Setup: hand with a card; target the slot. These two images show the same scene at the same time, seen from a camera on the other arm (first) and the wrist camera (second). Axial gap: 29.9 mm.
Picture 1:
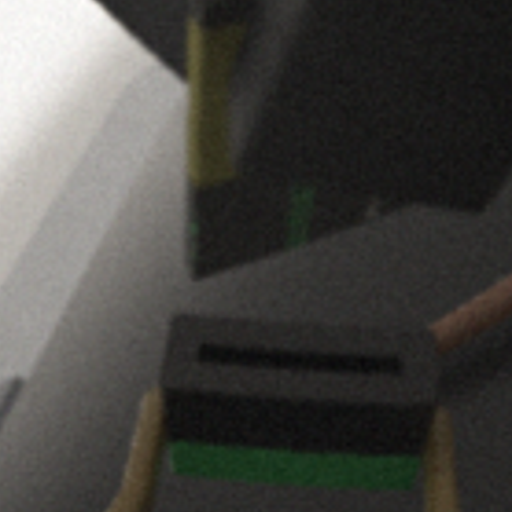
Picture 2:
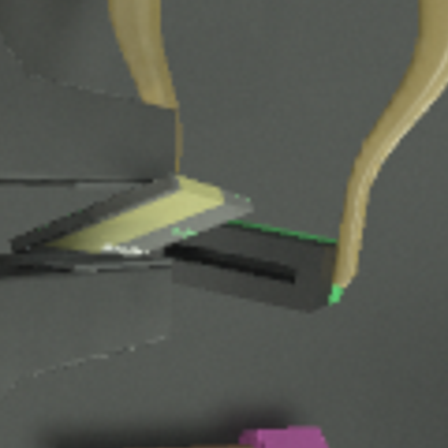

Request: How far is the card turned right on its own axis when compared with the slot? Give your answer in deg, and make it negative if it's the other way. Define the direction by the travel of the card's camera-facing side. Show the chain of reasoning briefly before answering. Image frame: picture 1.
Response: Across its leading end, its midline runs from (189, 274) to (412, 197)
Matched to the slot, that would run from (180, 220) to (431, 247)
So it's rolled about 31° right
Answer: 31

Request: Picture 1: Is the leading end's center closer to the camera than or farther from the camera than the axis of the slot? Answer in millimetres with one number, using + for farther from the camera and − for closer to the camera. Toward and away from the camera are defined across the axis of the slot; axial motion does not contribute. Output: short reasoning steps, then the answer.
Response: Picture 1: leading end at (306, 235), slot at (301, 359)
Picture 2: leading end at (181, 232), slot at (227, 261)
Let g be the gap along the axis, d the offset away from picture 1's camera, and s the offset to the right in picture 1
s ≈ -0.3 mm
In picture 1 it looks 12.0 mm out along the axis: 0.57 g + 0.82 d = 12.0
In picture 2 it looks -5.7 mm across the axis (down is positive): 0.93 d - 0.37 s = -5.7
Solving: g = 30.0 mm, d = -6.2 mm
Answer: -6.2

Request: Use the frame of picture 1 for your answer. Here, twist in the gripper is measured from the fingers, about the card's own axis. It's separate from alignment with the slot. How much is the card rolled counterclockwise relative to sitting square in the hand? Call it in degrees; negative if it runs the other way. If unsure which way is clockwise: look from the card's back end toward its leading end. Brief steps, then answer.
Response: Across its leading end, its midline runs from (189, 274) to (412, 197)
Square in the fingers, that would run from (179, 234) to (429, 233)
So it's rolled about 23° counterclockwise
Answer: 23

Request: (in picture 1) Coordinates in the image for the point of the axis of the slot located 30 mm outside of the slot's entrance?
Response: (313, 189)

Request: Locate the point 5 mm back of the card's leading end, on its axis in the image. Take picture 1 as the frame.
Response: (312, 202)

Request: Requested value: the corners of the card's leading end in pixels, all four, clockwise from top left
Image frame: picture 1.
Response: (184, 265), (406, 190), (417, 204), (193, 283)

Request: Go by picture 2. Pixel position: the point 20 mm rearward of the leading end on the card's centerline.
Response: (127, 221)

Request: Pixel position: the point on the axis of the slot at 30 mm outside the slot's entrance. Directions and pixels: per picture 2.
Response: (172, 272)

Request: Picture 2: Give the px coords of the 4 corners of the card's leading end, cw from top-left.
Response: (111, 252), (249, 198), (254, 211), (115, 264)

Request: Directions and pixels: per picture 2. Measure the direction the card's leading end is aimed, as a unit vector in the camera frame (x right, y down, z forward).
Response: [0.36, 0.11, 0.93]

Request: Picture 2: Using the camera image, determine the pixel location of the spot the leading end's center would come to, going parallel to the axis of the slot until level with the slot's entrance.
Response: (235, 227)

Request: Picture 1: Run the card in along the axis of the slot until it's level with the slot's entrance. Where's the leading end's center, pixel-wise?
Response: (295, 401)

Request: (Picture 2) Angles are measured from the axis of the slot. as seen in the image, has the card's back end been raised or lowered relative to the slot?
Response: it's been raised.

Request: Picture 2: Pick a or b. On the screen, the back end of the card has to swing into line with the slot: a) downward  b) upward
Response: a
